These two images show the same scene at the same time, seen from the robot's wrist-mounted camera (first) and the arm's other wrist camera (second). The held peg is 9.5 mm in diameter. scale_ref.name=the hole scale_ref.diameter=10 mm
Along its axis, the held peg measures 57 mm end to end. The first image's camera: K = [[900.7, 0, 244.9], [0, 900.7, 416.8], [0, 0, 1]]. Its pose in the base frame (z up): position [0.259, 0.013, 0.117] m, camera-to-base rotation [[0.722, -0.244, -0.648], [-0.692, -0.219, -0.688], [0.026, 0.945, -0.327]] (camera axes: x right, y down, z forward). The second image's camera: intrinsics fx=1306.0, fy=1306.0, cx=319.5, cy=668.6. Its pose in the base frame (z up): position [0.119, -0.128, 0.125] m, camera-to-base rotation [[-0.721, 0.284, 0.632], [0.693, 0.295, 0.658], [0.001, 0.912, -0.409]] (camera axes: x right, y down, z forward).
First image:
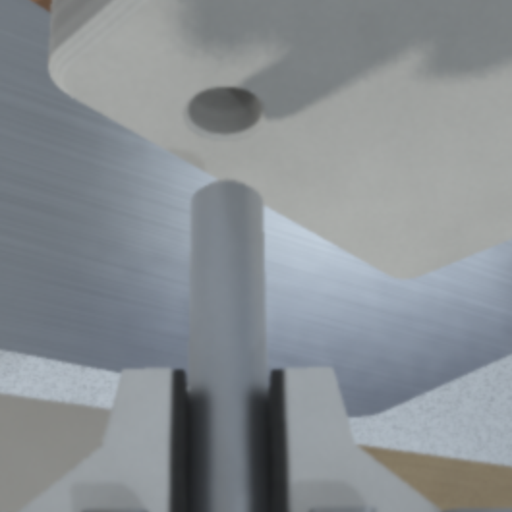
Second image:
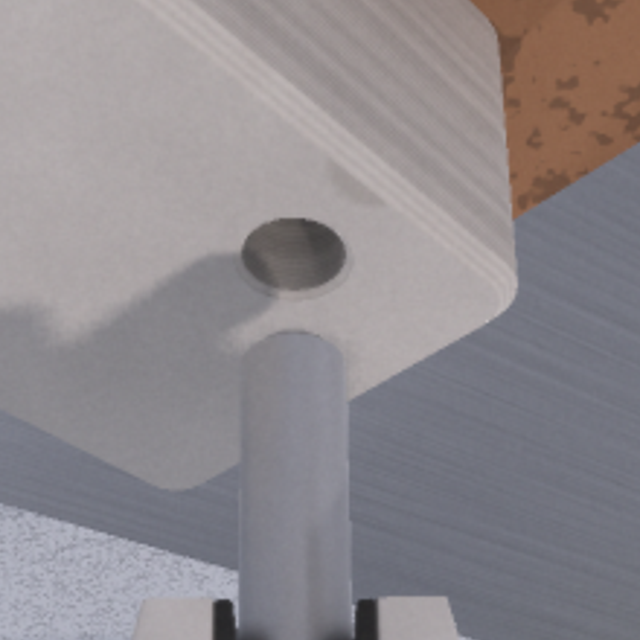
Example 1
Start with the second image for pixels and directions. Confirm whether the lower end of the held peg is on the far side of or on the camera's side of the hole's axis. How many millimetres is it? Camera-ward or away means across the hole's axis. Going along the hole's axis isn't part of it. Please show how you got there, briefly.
The second image: tip at (293, 350), hole at (293, 261)
The first image: tip at (226, 193), hole at (225, 115)
Let g be the gap along the axis, d the offset away from the second image's camera, and s the offset to the right in the second image
s ≈ 0.0 mm
In the second image it looks 7.7 mm out along the axis: 0.75 g + 0.66 d = 7.7
In the first image it looks 9.7 mm out along the axis: 0.79 g - 0.61 d - 0.01 s = 9.7
Solving: g = 11.3 mm, d = -1.2 mm
Answer: 1.2 mm to the camera's side

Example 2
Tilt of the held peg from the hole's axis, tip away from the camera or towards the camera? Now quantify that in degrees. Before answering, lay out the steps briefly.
If it were straight, the held peg would be seen about 52° from end-on
It's seen about 55° from end-on
Its tail end leans 55 - 52 = 3° away from the camera, so its tip points towards the camera
Answer: 3° towards
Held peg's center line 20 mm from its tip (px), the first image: (227, 330)
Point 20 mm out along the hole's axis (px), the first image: (228, 246)
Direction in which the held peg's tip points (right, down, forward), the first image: [-0.01, -0.93, 0.37]
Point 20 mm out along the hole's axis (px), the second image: (292, 437)
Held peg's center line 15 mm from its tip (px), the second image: (294, 495)
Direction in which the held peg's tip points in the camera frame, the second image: [-0.01, -0.93, 0.37]
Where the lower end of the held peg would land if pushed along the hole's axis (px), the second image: (294, 252)
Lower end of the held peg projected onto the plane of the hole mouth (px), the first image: (225, 120)
